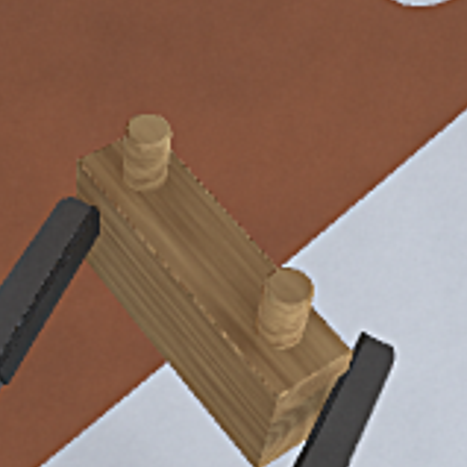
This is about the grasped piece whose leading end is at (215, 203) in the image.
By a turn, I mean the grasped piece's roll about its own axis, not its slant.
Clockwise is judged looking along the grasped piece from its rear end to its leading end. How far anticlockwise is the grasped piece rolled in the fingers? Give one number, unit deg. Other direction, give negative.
26

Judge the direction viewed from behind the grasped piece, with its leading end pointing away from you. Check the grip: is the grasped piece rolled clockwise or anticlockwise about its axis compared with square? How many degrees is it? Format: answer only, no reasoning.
anticlockwise, 26 degrees

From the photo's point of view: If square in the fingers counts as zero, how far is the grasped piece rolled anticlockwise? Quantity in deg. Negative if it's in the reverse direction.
-26

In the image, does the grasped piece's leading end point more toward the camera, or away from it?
toward

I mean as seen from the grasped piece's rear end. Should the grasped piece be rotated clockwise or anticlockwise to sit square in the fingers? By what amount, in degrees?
clockwise, 26 degrees
